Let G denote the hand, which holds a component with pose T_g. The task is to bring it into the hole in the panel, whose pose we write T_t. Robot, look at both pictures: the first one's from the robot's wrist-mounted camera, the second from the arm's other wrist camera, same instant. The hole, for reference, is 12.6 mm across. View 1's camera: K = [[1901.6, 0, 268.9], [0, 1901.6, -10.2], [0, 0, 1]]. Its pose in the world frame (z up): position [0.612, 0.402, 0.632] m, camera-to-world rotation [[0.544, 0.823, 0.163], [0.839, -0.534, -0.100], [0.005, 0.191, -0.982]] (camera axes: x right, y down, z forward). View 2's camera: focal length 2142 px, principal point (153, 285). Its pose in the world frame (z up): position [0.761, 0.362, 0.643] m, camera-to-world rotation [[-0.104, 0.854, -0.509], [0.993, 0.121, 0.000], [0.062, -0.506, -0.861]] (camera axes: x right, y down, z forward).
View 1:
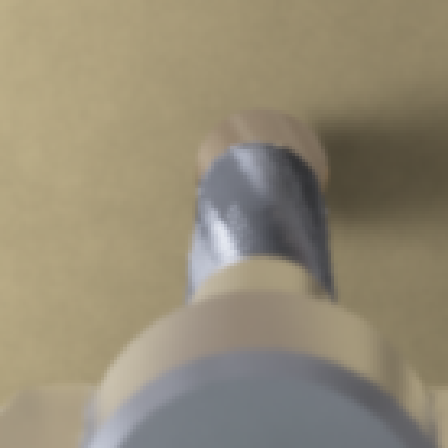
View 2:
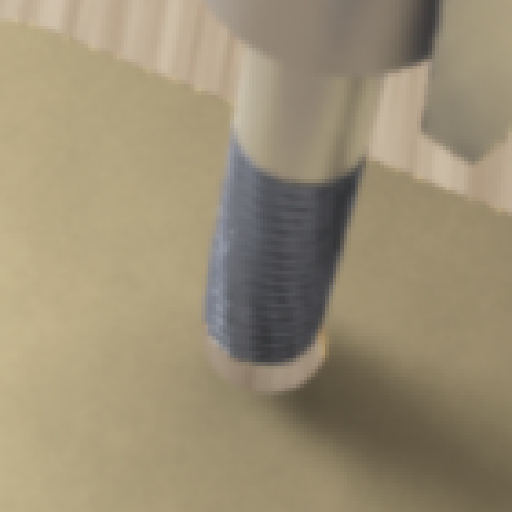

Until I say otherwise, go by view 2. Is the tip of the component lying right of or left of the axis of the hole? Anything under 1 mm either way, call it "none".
none

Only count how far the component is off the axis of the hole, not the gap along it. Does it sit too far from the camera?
No.

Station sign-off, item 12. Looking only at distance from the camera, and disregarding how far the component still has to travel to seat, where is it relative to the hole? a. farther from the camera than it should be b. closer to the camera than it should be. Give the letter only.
b

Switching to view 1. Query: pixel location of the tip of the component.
(260, 200)

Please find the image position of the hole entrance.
(261, 172)

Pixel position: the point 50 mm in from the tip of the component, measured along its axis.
(260, 424)

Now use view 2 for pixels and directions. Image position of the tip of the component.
(262, 316)

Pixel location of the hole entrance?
(263, 336)

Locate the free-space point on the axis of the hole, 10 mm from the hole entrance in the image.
(274, 285)

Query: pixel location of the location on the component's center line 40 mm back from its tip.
(313, 73)

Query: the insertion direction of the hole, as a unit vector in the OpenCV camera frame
[-0.06, 0.51, 0.86]

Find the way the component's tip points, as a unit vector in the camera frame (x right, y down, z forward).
[-0.06, 0.51, 0.86]

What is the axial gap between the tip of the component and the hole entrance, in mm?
5.3 mm

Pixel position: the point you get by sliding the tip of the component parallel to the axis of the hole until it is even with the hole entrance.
(256, 343)

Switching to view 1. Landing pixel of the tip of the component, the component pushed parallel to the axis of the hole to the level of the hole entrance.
(260, 183)

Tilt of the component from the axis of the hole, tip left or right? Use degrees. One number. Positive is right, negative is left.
0

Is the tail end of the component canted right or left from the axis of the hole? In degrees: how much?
0°
